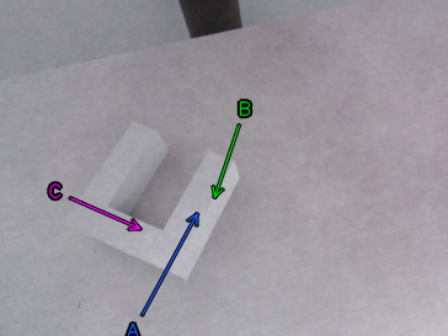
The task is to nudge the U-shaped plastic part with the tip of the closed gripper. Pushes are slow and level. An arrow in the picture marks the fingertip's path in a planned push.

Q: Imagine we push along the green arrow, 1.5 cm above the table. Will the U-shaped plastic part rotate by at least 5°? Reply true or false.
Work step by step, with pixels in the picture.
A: The push goes from (239, 125) to (214, 197).
In the picture, it goes mostly down.
The center of mass is at (154, 205).
The push's line passes right of the center of mass.
Pushing down, right of the center of mass, turns it clockwise.
Answer: true
